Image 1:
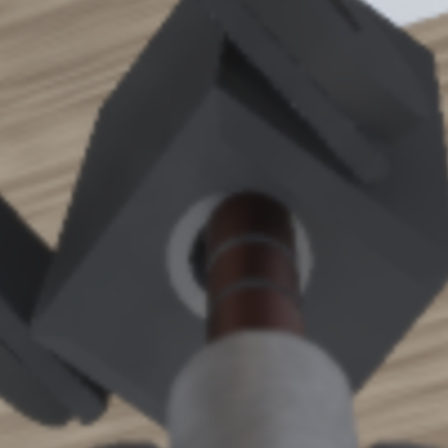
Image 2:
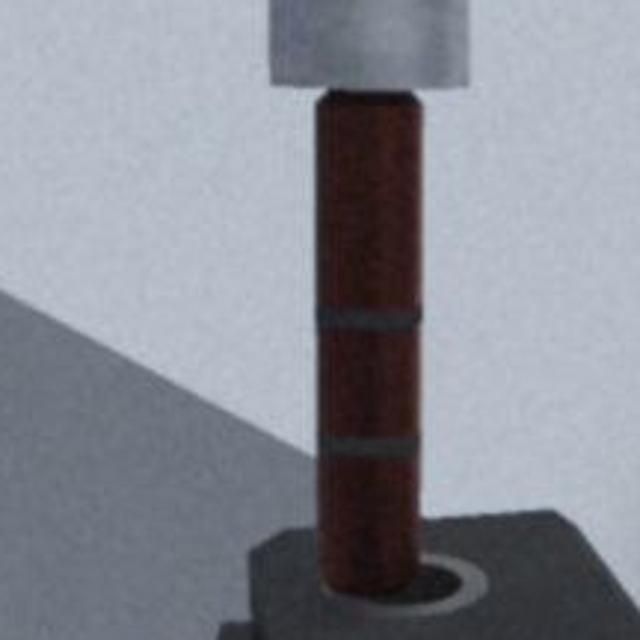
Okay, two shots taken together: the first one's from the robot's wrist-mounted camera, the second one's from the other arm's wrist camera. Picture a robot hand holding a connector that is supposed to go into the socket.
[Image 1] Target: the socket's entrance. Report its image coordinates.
(239, 259)

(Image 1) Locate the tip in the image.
(249, 227)

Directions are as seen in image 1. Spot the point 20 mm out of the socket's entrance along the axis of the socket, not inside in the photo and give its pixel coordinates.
(228, 355)

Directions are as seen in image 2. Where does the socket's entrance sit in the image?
(405, 584)

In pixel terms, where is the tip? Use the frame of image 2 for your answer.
(368, 587)

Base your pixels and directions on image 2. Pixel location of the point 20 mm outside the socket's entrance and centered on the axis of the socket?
(400, 266)

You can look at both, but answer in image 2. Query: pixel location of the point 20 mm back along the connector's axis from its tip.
(368, 260)

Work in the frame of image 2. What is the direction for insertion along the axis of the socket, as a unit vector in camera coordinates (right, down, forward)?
[0.01, 0.95, 0.32]

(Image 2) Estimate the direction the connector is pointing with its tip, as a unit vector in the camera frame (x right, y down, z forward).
[-0.01, 0.97, 0.23]

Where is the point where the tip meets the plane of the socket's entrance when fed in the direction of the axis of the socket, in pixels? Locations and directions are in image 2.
(368, 592)

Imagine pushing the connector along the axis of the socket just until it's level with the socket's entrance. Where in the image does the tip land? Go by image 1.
(249, 226)

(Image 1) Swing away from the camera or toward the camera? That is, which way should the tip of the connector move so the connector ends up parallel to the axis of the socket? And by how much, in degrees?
4.7° away

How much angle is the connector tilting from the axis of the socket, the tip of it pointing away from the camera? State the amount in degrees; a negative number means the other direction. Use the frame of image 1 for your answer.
-4.7

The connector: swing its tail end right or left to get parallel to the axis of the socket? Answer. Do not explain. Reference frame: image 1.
Left

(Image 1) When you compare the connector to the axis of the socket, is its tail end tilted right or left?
Right

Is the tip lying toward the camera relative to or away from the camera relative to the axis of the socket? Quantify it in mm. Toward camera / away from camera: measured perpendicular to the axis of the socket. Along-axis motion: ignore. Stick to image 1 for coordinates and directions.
2.5 mm toward

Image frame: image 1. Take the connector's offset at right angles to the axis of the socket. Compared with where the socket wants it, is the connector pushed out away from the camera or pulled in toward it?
Pulled in
